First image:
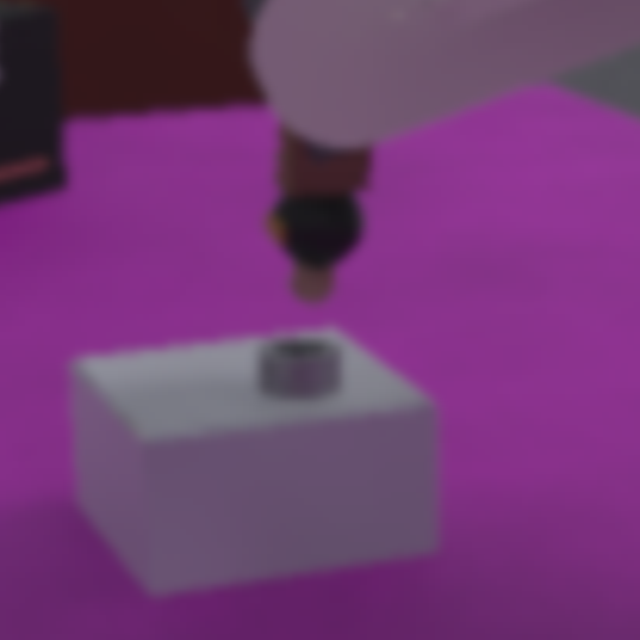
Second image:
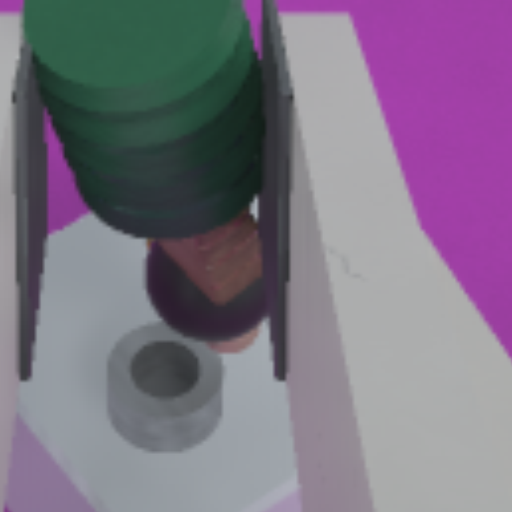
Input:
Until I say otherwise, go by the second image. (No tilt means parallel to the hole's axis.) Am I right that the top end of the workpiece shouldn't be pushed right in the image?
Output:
No
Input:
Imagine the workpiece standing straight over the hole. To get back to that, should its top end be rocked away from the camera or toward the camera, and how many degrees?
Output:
Away from the camera, 10 degrees.
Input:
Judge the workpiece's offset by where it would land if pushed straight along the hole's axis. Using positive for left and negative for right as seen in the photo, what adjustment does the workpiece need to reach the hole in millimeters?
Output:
+5 mm
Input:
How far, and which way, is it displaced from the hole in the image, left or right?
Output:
5 mm right
